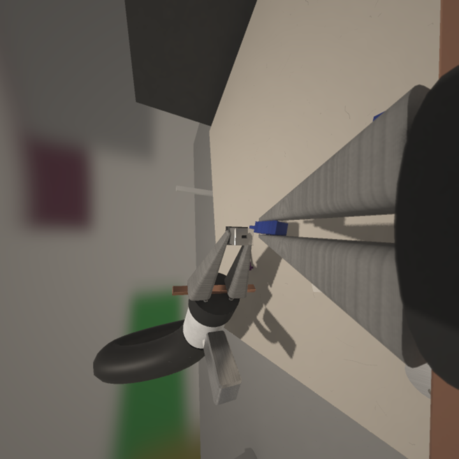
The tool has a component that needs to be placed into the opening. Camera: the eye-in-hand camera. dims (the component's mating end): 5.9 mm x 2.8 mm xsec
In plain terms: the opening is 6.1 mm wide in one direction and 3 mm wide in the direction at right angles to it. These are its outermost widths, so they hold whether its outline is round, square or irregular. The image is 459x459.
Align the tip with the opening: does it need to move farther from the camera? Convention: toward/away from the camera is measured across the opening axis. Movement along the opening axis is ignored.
no
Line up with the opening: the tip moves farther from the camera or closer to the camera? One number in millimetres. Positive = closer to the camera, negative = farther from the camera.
3
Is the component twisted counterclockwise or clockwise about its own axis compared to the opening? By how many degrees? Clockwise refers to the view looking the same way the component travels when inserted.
Hard to tell from this view: probably between 20 degrees clockwise and 21 degrees counterclockwise. A closer look or another angle would help.
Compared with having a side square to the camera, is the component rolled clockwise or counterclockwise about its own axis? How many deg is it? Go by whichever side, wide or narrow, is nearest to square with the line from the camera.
Hard to tell from this view: somewhere between 41 degrees clockwise and 0 degrees. A closer look or another angle would help.
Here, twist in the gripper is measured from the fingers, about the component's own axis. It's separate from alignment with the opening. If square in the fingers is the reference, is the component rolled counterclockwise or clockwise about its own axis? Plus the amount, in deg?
Unclear from this view: somewhere between 22 degrees clockwise and 20 degrees counterclockwise. I'd look again from closer, or from another side.
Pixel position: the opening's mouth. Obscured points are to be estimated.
[244, 236]
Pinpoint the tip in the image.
[252, 227]
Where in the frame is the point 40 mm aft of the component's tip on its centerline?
[278, 228]
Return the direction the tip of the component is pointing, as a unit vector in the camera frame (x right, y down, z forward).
[-0.31, -0.03, 0.95]
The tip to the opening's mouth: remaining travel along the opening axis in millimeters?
7 mm
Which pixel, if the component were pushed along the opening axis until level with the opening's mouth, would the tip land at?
[248, 227]
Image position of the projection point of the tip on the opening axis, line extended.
[247, 237]
